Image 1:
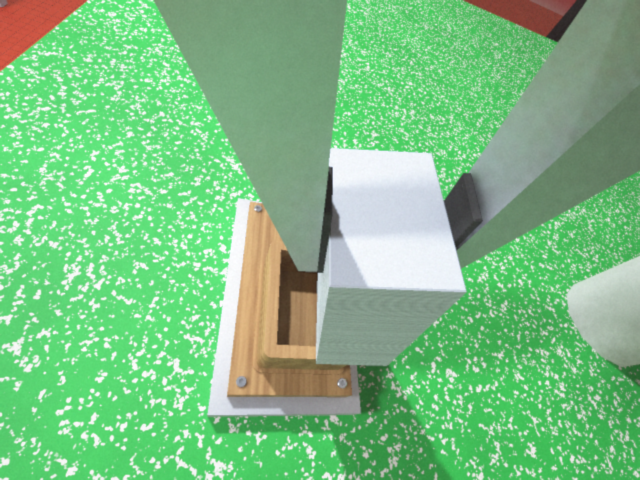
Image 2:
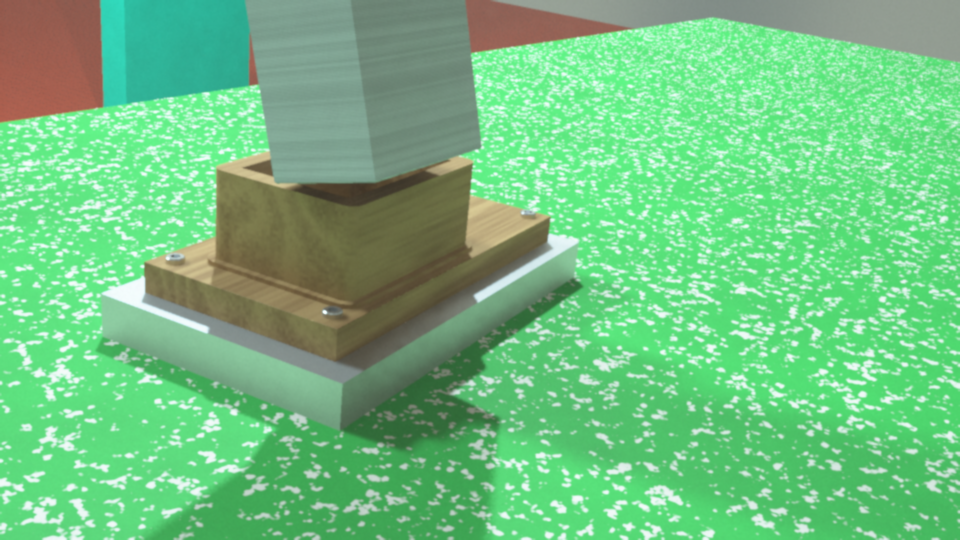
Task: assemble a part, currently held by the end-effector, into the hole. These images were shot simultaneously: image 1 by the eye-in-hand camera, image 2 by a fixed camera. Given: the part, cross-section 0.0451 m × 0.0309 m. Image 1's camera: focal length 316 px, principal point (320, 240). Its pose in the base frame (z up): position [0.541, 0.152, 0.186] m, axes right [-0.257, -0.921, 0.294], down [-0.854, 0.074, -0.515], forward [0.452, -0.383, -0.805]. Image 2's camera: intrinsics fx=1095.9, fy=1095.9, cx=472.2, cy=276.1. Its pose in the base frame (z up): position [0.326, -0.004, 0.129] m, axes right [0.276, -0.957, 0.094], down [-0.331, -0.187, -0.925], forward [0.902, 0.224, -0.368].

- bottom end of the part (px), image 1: (349, 314)
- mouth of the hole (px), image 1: (313, 296)
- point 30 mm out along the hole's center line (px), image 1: (333, 269)
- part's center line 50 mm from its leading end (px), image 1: (368, 263)
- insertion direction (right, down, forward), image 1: [-0.29, 0.51, 0.81]
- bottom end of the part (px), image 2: (382, 165)
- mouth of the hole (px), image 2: (350, 164)
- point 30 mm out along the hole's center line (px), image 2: (357, 50)
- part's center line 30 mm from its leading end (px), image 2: (365, 43)
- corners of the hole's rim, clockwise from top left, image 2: (241, 167), (352, 135), (451, 160), (349, 198)
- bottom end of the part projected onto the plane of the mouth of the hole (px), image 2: (380, 185)
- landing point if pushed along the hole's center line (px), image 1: (345, 318)
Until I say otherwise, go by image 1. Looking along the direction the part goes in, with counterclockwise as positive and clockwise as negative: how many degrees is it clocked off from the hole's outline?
-3°
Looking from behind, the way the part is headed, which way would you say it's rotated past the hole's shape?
Clockwise.
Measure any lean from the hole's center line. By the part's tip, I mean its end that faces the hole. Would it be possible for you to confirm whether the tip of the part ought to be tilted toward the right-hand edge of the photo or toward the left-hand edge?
It ought to be tilted toward the left-hand edge.
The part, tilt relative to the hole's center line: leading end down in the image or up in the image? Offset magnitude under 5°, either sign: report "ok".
ok
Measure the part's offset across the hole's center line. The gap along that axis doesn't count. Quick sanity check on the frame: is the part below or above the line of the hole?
Below
